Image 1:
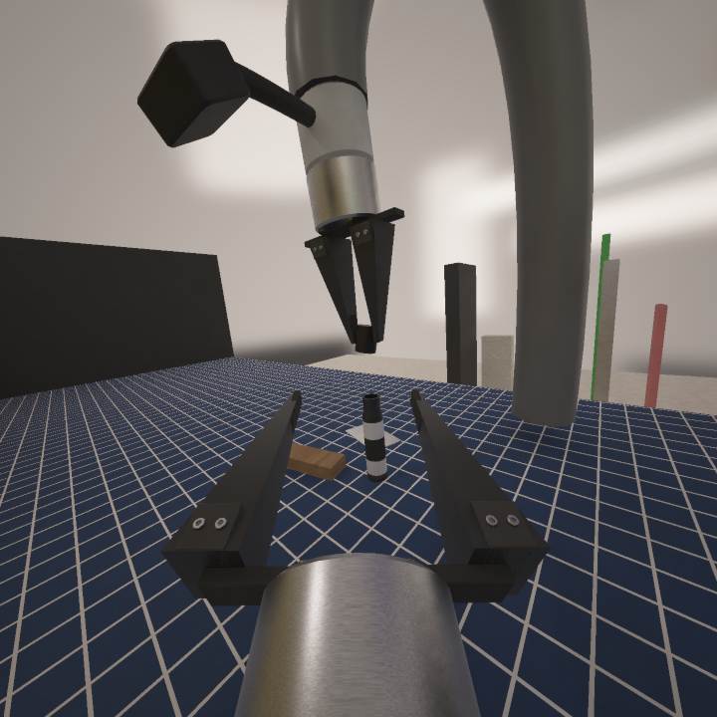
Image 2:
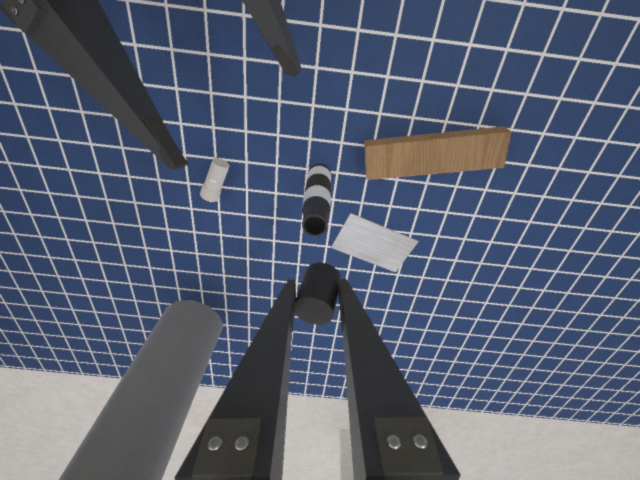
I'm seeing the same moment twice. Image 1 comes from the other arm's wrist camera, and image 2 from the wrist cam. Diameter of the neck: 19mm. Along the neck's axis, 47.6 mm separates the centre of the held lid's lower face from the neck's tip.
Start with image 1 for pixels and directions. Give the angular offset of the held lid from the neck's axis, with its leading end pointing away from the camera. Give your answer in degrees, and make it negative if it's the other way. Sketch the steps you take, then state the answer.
If it were straight, the held lid would be seen about 81° from end-on
It's seen about 80° from end-on
Its back end leans 81 - 80 = 1° closer to the camera, so its leading end points farther from the camera
Final answer: 1
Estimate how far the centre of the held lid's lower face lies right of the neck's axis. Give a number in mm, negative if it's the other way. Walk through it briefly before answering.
Leading end at [365, 351], neck at [370, 396]
Gap along the axis ≈ 47.6 mm
Pushed straight on, it lands at [368, 393]
Its miss has a component of 1.9 px left
Scale that way ≈ 0.91 px/mm
Offset = 1.9 / 0.91 = 2.1 mm
Final answer: -2.1
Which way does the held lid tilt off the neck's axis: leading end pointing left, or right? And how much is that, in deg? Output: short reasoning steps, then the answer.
Leading end at [365, 351]
20 mm back along its center line: [367, 333]
If it were straight, that would be at [363, 333]
The difference has a component of 3.4 px right
At about 0.94 px/mm, that's 3.4 / 0.94 = 3.6 mm
Its back end leans asin(3.6 / 20) = 10° that way, so its leading end points left
Final answer: Left, 10 deg
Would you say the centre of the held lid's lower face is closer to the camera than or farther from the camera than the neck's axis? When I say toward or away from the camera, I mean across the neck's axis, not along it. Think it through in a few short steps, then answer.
Image 1: leading end at [365, 351], neck at [370, 396]
Image 2: leading end at [322, 275], neck at [314, 226]
Let g be the gap along the axis, d the offset away from image 1's camera, and s the offset to the right in image 1
s ≈ -2.1 mm
In image 1 it looks 48.2 mm out along the axis: 0.95 g + 0.32 d = 48.2
In image 2 it looks 7.8 mm across the axis (right is positive): 0.64 d - 0.77 s = 7.8
Solving: g = 47.5 mm, d = 9.7 mm
Final answer: Farther
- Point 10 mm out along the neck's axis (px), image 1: [370, 387]
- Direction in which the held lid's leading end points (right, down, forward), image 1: [-0.10, 0.97, 0.20]
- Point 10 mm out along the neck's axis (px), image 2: [314, 233]
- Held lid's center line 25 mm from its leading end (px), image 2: [314, 307]
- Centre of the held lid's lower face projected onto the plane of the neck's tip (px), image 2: [324, 234]
